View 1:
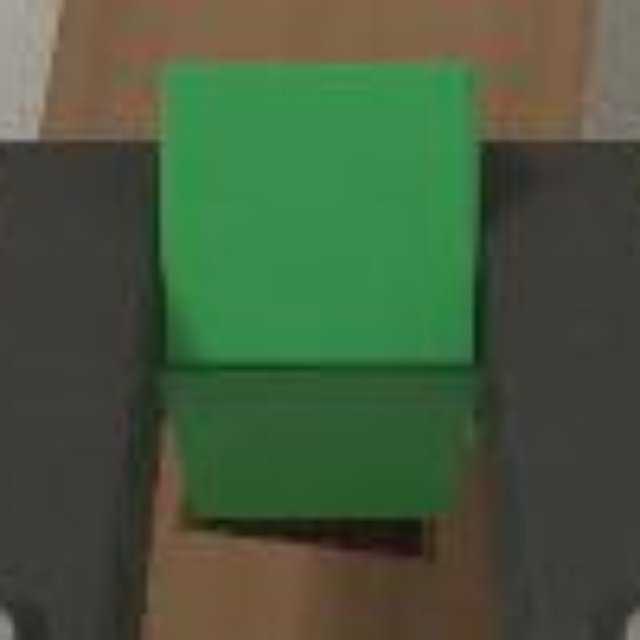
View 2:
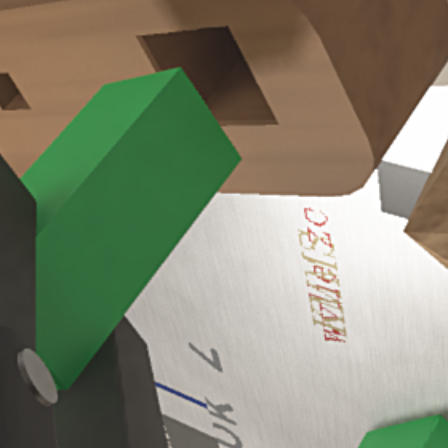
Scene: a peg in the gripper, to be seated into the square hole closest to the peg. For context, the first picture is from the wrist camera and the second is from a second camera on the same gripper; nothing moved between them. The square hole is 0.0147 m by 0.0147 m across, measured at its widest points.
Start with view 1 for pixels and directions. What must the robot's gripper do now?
Turn the peg 7 degrees clockwise, as seen from its tail end. Then guide it straight in.

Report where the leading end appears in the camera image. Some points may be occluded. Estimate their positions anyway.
[319, 395]

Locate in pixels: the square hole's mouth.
[320, 423]

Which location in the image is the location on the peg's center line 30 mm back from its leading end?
[319, 260]

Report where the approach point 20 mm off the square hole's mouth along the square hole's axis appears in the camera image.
[320, 348]

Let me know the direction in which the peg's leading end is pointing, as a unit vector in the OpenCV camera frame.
[0.00, 0.36, 0.93]

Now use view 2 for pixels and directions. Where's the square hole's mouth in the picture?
[205, 79]

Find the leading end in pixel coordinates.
[173, 118]

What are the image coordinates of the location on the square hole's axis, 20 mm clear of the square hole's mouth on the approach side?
[121, 181]

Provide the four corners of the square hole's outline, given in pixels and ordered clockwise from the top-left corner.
[139, 37], [226, 28], [274, 122], [187, 124]

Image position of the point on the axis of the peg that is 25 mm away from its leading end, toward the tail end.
[59, 256]

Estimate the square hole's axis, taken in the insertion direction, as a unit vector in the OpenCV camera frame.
[0.58, -0.66, 0.47]

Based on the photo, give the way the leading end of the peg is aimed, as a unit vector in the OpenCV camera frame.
[0.58, -0.66, 0.47]

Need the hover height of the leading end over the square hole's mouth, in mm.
8.0 mm

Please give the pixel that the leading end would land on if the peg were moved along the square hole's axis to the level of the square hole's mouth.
[205, 79]

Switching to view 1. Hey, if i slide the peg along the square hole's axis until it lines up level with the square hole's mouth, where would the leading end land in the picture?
[319, 423]
